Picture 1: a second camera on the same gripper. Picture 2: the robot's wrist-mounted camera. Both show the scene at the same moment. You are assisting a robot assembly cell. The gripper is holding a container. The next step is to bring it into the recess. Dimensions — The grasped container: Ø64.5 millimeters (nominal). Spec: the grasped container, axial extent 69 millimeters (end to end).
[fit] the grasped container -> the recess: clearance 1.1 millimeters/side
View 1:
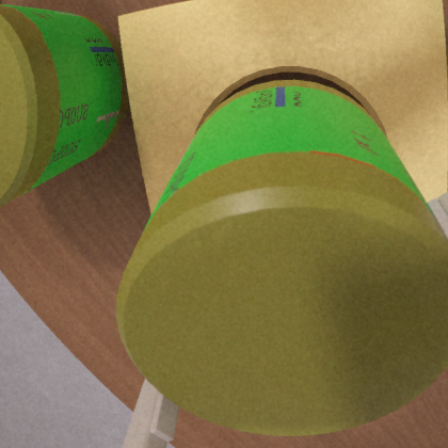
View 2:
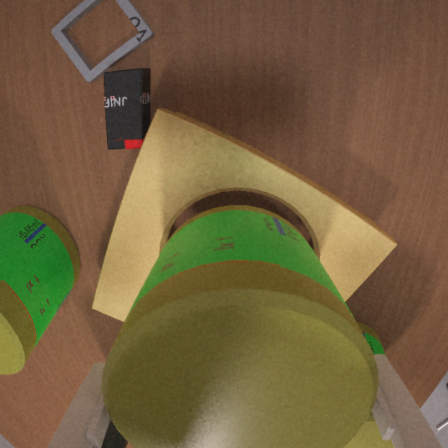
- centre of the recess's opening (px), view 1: (290,169)
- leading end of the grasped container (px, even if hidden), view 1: (289,180)
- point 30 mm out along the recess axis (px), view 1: (288,197)
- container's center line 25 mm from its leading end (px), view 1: (290,222)
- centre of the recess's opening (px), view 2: (238,265)
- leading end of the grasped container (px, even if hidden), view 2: (237,283)
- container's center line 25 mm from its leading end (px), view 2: (238,316)
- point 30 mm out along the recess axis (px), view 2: (234,310)
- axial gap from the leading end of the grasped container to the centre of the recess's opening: 13.3 mm
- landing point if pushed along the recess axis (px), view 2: (238,265)
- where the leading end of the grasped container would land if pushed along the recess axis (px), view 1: (290,169)
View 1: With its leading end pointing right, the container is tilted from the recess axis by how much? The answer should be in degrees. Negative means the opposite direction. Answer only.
-2
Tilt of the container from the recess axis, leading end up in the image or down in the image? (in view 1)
up
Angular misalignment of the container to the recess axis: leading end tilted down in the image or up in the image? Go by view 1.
up
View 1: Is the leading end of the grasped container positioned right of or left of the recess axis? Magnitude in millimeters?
0.1 mm left
